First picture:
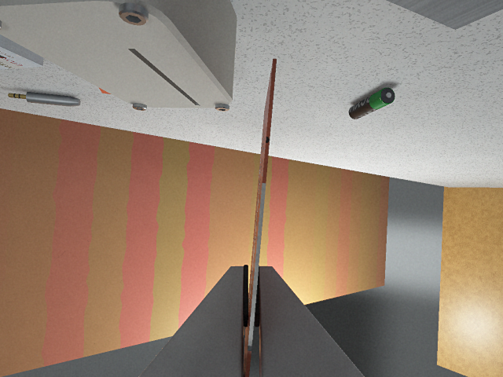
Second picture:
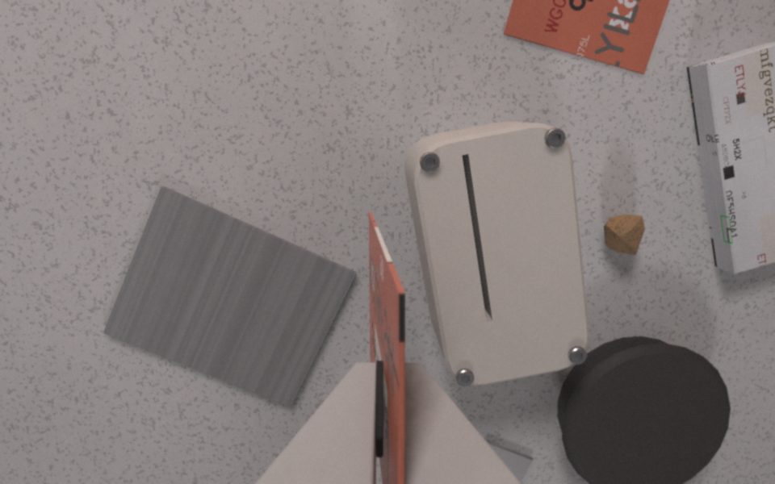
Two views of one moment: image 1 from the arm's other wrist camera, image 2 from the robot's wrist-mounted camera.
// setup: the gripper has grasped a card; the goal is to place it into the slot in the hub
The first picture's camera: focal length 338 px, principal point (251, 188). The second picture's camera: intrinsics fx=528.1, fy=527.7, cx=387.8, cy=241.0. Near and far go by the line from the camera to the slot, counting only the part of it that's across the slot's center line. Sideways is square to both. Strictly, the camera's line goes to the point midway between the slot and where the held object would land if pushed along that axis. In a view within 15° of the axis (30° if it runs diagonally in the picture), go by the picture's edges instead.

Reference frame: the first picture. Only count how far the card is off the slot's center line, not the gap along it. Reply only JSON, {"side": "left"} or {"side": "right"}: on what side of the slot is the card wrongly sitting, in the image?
{"side": "right"}
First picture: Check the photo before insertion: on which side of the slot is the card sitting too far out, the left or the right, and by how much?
The right, 31.8 mm
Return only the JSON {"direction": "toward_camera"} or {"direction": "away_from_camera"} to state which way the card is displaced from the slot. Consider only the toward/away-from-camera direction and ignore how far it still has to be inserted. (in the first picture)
{"direction": "toward_camera"}
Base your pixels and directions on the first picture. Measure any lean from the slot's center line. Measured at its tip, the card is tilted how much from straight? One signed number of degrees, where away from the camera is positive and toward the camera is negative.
-3°
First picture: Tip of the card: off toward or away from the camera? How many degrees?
Toward, 3°
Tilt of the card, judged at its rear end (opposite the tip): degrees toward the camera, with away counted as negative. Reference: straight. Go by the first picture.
-3°
